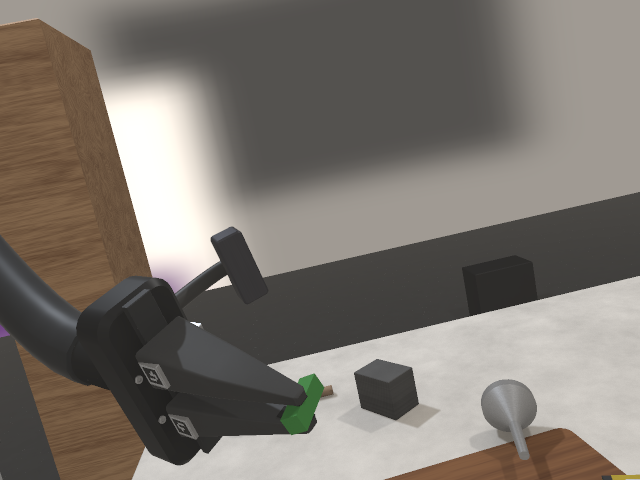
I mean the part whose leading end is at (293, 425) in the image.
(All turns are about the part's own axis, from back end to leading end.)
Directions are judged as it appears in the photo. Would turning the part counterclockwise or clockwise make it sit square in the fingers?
Clockwise

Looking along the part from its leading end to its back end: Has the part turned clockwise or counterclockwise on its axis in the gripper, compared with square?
Counterclockwise
